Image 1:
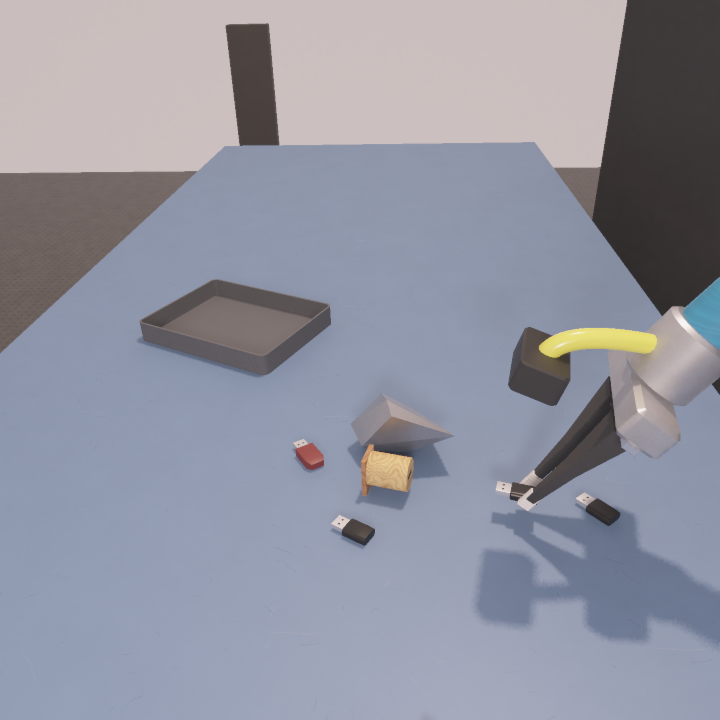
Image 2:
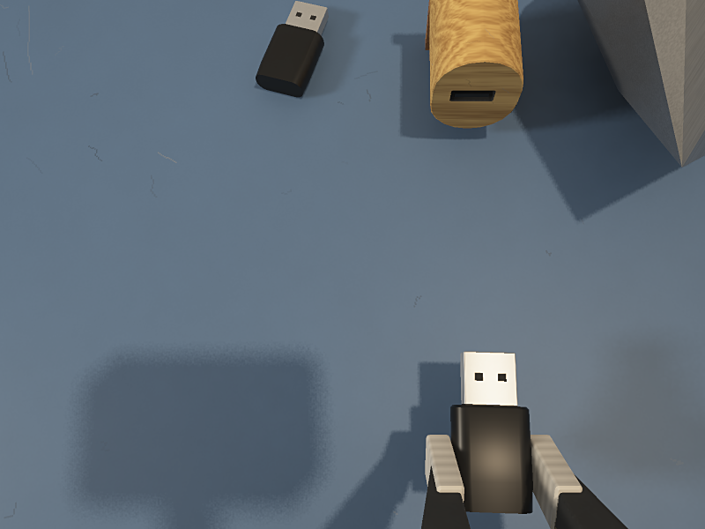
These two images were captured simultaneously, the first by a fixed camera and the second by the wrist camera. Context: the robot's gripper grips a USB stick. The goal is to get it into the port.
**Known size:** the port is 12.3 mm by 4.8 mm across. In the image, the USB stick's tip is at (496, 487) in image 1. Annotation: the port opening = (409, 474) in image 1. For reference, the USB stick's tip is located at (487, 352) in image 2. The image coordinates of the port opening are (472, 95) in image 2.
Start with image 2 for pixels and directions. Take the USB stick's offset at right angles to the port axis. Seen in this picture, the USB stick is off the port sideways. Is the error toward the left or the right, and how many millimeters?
Toward the right, 1.4 mm
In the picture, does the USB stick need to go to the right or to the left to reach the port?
It needs to go to the left.
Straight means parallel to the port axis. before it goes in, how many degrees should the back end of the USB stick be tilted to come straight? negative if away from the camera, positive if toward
+2.3°
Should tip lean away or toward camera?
away
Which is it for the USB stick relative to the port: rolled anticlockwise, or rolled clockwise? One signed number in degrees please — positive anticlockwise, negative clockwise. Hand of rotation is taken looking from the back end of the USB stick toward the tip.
-2.6
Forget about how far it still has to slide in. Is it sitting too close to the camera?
Yes
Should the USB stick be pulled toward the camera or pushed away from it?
pushed
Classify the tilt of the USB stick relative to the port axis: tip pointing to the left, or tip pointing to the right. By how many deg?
0.3° right
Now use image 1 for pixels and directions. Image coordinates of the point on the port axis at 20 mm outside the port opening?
(432, 479)
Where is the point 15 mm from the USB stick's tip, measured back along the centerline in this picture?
(514, 491)
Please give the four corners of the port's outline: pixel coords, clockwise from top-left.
(411, 468), (411, 472), (408, 481), (408, 477)
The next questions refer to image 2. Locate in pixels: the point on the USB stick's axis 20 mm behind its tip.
(490, 442)
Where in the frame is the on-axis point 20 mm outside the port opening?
(474, 158)
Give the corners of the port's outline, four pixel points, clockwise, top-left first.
(451, 90), (496, 90), (492, 101), (449, 101)
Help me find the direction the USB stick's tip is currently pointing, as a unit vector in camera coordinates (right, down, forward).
[0.03, -0.97, 0.26]
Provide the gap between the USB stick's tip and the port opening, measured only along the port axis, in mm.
72.7
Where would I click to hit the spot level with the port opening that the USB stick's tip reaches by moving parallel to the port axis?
(477, 89)
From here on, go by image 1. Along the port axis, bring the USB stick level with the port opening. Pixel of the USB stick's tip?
(410, 471)
